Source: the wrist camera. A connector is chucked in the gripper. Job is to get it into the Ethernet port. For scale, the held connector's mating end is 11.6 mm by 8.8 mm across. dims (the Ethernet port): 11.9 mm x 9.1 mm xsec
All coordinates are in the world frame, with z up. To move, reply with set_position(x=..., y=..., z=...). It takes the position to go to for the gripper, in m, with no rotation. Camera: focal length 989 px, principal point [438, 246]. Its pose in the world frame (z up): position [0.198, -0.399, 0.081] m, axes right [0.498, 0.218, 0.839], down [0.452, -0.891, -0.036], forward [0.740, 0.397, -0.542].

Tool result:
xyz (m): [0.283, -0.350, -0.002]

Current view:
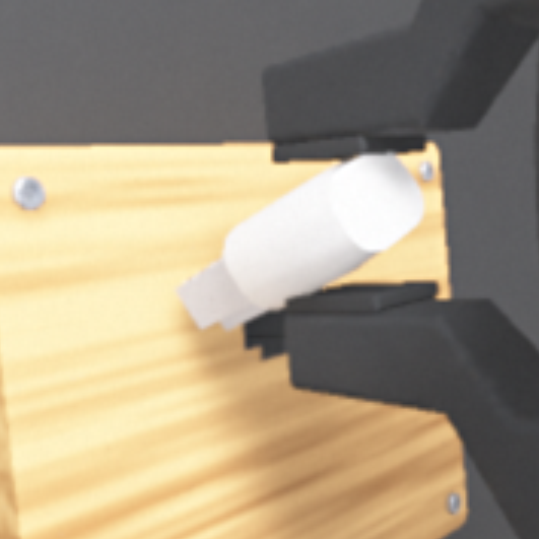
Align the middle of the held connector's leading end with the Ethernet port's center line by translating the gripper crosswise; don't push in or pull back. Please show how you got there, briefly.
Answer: Now at [0.283, -0.350, -0.002]
Move by [0.016, 0.002, 0.000]
x: 0.283 + 0.016 = 0.299
y: -0.350 + 0.002 = -0.348
z: -0.002 + 0.000 = -0.002
Answer: set_position(x=0.299, y=-0.348, z=-0.002)
